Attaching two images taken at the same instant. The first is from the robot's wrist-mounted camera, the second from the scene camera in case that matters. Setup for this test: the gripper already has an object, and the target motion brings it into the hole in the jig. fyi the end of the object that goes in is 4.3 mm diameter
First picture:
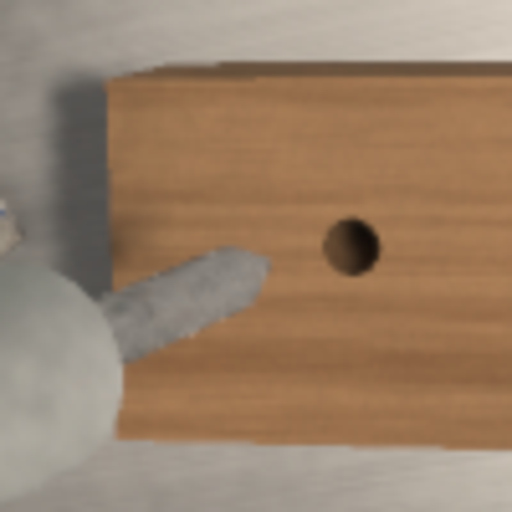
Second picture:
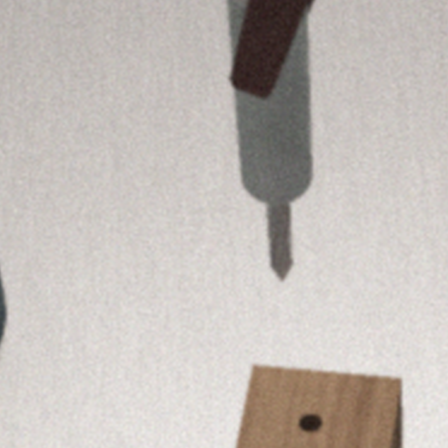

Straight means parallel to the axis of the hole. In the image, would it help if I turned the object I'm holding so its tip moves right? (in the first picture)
No
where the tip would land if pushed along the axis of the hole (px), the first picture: (348, 205)
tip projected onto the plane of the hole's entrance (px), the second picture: (293, 422)
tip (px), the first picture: (267, 262)
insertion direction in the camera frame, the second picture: [0.01, 0.57, 0.82]
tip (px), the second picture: (282, 280)

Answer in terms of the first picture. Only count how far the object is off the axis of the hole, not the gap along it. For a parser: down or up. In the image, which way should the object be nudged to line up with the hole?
down

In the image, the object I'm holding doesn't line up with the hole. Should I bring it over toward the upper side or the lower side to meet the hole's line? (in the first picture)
lower
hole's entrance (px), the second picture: (310, 423)
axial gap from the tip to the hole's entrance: 41.1 mm

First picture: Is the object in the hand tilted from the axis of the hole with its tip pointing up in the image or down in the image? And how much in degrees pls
4° up

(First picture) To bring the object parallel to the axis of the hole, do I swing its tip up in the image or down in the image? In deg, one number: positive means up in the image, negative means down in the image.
-4
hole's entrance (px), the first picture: (351, 247)
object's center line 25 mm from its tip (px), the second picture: (278, 210)
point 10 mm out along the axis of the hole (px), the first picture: (334, 261)
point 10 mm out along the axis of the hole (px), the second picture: (308, 390)
